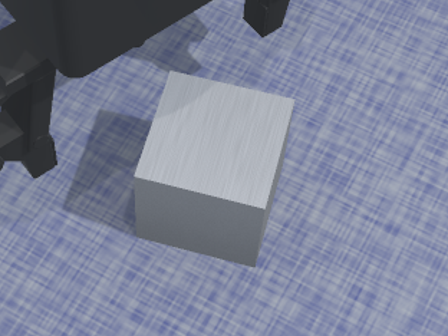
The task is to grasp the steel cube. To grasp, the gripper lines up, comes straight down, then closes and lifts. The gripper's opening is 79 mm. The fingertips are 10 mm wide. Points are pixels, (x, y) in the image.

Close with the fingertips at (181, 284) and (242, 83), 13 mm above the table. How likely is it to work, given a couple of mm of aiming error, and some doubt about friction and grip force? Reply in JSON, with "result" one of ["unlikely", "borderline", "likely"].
{"result": "likely"}
